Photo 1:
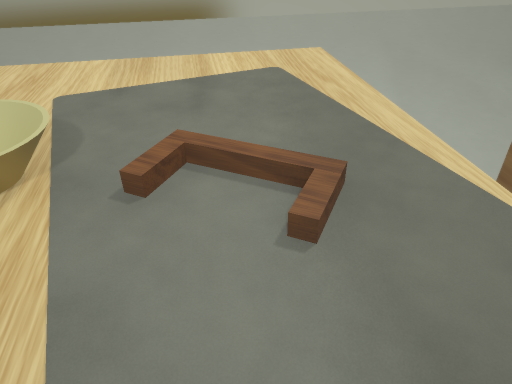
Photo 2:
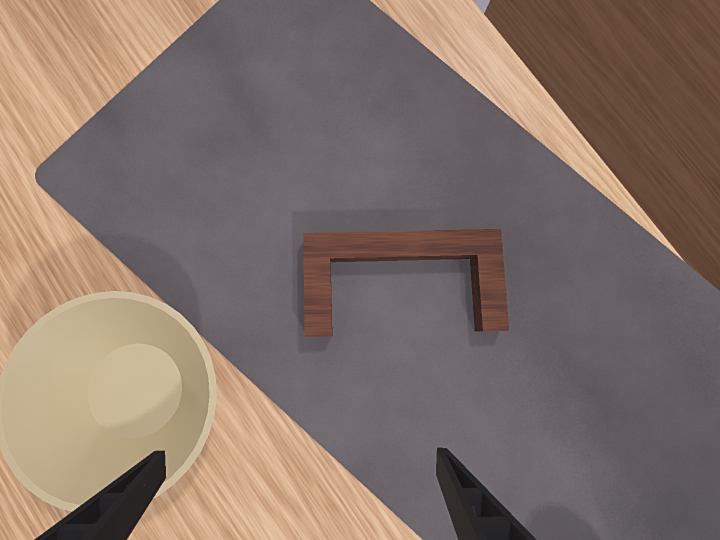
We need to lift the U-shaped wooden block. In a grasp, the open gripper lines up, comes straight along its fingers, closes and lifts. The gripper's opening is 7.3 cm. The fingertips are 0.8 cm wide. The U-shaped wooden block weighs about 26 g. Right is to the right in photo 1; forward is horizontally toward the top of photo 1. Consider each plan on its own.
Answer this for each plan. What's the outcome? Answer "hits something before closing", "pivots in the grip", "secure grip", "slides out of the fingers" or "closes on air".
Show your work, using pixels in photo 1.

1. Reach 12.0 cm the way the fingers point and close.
Open fingertips: (85, 169) and (190, 198)
Their height above the table: 0.9 cm
Way in: clear.
The fingers overlap it by 0.5 cm from their tips.
Width at the pads: 1.4 cm
Once gripped, the pads press on it head-on.
Weight: about 26 g
Center of mass: (242, 169)
The pads can hold that.
Answer: secure grip

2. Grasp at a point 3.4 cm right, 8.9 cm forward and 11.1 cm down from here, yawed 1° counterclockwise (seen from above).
Open fingertips: (144, 119) and (236, 136)
Their height above the table: 1.4 cm
Way in: clear.
Between the pads: nothing. They close 0.2 cm to the side of it.
Answer: closes on air

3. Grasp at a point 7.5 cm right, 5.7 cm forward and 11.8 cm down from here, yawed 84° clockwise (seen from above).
Open fingertips: (224, 190) and (267, 134)
Their height above the table: 0.7 cm
Way in: clear.
The fingers overlap it by 0.9 cm from their tips.
Width at the pads: 1.5 cm
Once gripped, the pads press on it head-on.
Weight: about 26 g
Center of mass: (242, 169)
The pads can hold that.
Answer: secure grip

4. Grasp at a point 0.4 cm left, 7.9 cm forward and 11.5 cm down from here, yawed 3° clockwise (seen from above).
Open fingertips: (89, 129) and (173, 152)
Their height above the table: 1.0 cm
Way in: a finger hits the U-shaped wooden block at (169, 150).
Answer: hits something before closing

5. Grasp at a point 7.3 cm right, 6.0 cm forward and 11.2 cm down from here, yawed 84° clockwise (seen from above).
Open fingertips: (220, 178) and (264, 125)
Their height above the table: 1.2 cm
Way in: clear.
The fingers overlap it by 0.3 cm from their tips.
Width at the pads: 1.5 cm
Once gripped, the pads press on it head-on.
Weight: about 26 g
Center of mass: (242, 169)
The pads can hold that.
Answer: secure grip

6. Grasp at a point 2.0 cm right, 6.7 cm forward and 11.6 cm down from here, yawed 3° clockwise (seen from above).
Open fingertips: (119, 138) and (210, 163)
Their height above the table: 0.9 cm
Way in: clear.
The fingers overlap it by 0.7 cm from their tips.
Width at the pads: 1.5 cm
Once gripped, the pads press on it head-on.
Weight: about 26 g
Center of mass: (242, 169)
The pads can hold that.
Answer: secure grip

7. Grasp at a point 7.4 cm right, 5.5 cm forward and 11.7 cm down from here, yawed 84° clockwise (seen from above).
Open fingertips: (221, 190) and (265, 134)
Their height above the table: 0.8 cm
Way in: clear.
The fingers overlap it by 0.8 cm from their tips.
Width at the pads: 1.5 cm
Once gripped, the pads press on it head-on.
Weight: about 26 g
Center of mass: (242, 169)
The pads can hold that.
Answer: secure grip

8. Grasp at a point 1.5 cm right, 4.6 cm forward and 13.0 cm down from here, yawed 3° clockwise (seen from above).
Open fingertips: (105, 172) and (198, 202)
Their height above the table: -0.5 cm
Way in: a finger hits the table at (95, 169).
Answer: hits something before closing
